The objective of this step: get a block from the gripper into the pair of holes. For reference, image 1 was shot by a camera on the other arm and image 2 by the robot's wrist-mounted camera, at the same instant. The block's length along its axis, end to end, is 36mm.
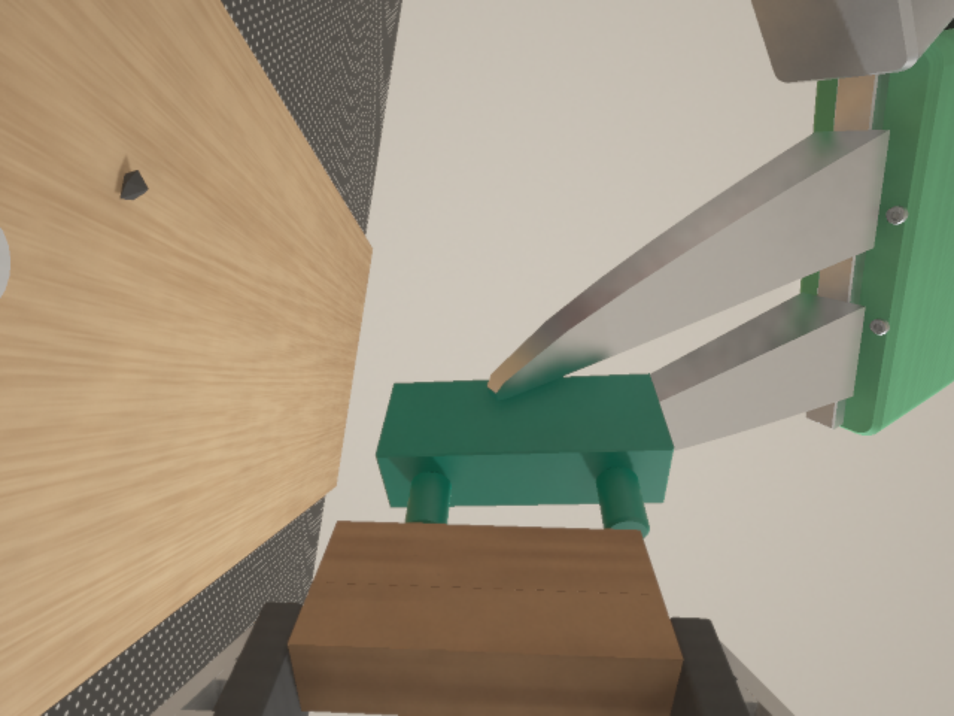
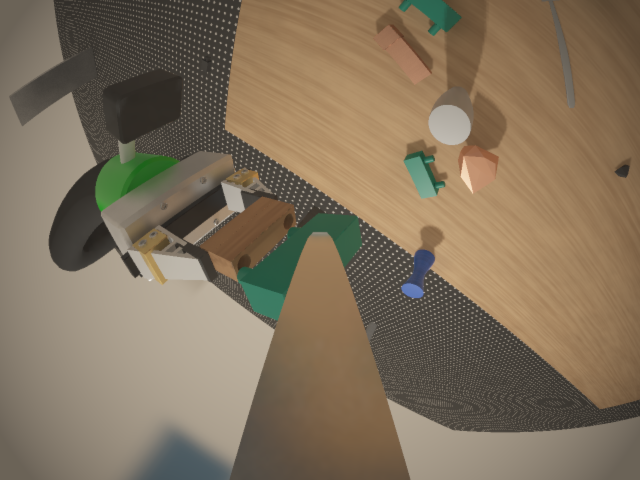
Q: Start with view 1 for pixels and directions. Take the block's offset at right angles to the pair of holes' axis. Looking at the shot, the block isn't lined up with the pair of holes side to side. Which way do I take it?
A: Left
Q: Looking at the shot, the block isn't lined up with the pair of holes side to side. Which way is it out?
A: Right
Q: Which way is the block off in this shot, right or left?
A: It's off to the right.
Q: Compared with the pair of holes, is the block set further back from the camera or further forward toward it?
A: Further back
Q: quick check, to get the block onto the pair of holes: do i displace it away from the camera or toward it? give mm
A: toward the camera, 1 mm
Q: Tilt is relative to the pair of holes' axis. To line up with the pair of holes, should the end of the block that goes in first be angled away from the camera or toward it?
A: toward
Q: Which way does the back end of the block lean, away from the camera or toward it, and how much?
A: Toward the camera, 13 degrees.
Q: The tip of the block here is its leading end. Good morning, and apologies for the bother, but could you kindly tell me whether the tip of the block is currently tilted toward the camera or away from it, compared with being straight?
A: Away
